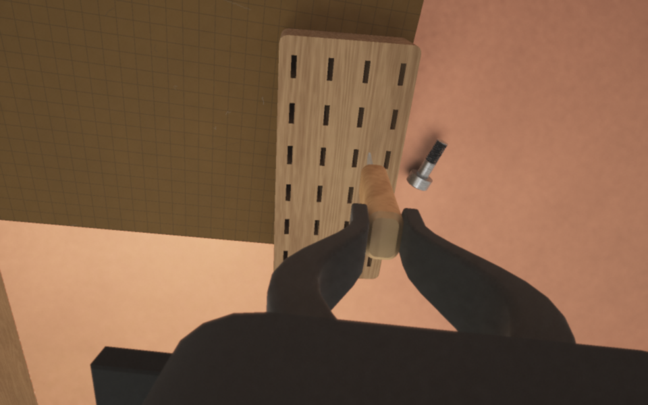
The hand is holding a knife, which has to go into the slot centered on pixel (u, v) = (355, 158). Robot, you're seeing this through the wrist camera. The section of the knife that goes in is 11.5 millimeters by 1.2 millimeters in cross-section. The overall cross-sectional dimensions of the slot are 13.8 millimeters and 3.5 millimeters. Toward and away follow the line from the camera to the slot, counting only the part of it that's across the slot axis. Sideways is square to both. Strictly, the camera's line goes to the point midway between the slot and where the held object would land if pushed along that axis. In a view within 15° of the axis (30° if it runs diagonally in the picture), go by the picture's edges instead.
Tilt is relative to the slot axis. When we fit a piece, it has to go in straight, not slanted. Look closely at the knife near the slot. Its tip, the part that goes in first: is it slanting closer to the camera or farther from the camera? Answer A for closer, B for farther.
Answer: B
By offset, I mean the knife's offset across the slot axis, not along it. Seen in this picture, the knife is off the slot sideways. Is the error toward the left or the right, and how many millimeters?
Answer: Toward the right, 8.2 mm
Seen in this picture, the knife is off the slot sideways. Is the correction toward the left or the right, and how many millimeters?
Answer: Toward the left, 8.2 mm
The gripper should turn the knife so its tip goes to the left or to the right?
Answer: So the tip goes to the left.
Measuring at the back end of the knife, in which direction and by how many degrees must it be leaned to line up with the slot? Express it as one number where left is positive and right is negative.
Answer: -3°
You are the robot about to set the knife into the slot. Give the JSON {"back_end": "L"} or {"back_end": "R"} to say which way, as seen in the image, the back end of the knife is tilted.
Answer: {"back_end": "L"}
